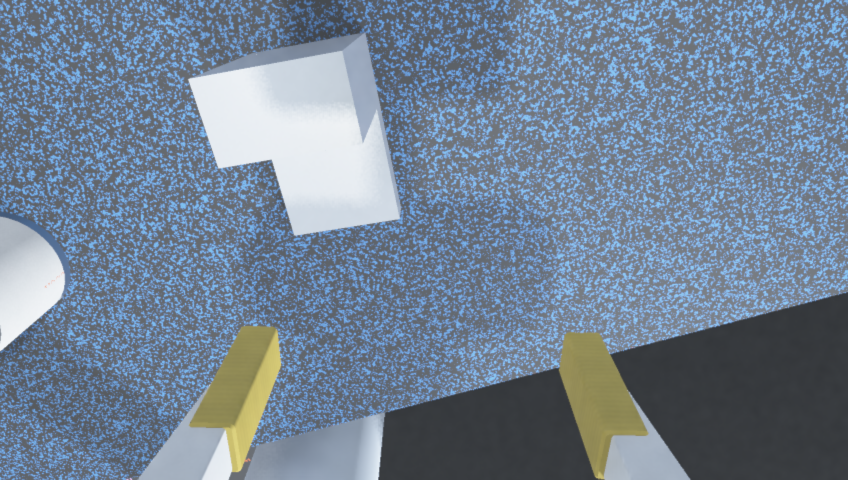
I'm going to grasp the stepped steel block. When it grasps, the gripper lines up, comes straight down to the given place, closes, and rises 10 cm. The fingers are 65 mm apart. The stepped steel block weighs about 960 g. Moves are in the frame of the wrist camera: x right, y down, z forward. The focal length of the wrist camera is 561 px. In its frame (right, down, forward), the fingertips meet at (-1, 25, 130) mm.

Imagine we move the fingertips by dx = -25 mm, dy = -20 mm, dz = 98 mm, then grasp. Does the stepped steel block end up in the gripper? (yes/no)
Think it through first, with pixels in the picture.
Open fingertips: (280, 252) and (441, 255)
Their height above the table: 37 mm
Way in: clear.
Between the pads: nothing. They close 23 mm short of it.
Answer: no

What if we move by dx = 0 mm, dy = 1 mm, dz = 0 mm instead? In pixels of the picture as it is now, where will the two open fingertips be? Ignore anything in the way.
(279, 349) and (561, 354)

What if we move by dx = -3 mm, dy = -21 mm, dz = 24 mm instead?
(292, 254) and (530, 259)

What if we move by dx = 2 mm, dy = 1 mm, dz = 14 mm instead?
(299, 338) and (554, 343)

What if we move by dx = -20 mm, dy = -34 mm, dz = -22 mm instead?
(146, 192) and (485, 199)

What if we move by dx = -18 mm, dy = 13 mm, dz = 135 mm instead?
(314, 320) and (452, 323)

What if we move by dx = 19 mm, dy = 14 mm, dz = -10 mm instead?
(356, 423) and (662, 429)

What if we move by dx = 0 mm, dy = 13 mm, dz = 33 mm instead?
(309, 370) and (533, 375)
